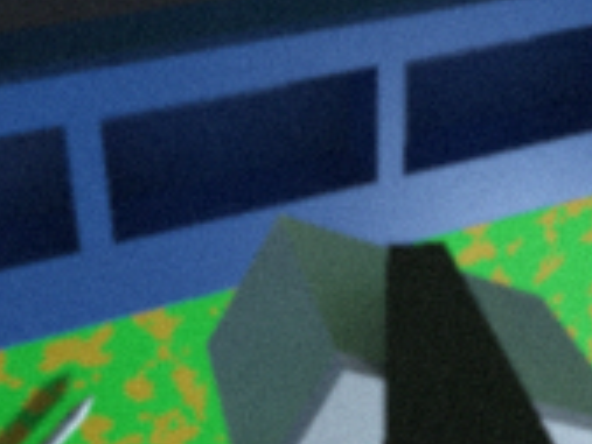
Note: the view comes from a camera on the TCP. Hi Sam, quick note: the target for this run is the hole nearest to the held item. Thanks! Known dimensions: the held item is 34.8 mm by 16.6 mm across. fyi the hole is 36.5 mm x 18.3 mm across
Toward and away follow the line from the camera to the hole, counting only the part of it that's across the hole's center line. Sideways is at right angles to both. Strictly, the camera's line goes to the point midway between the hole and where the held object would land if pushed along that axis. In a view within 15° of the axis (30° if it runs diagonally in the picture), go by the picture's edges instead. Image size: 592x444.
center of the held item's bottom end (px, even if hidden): (379, 313)
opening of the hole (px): (248, 152)
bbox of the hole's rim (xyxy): [98, 64, 378, 245]
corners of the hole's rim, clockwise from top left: (98, 117), (378, 64), (377, 182), (113, 245)
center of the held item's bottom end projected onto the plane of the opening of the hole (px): (292, 183)

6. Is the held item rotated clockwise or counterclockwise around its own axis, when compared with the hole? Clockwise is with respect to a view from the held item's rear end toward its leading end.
clockwise

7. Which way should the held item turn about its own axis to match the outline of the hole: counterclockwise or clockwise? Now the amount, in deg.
counterclockwise, 30°

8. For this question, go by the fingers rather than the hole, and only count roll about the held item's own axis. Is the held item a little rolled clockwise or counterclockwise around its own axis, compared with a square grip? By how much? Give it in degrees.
clockwise, 30°

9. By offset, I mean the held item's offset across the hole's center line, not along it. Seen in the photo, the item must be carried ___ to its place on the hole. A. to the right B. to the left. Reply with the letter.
B

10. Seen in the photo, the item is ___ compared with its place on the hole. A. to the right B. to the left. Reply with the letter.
A

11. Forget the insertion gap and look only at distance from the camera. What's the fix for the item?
Move it toward the camera.

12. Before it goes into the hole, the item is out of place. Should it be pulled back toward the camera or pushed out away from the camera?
Pulled back

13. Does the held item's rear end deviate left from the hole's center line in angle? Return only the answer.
yes

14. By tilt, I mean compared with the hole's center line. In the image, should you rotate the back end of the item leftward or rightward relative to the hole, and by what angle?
Rightward, 5°
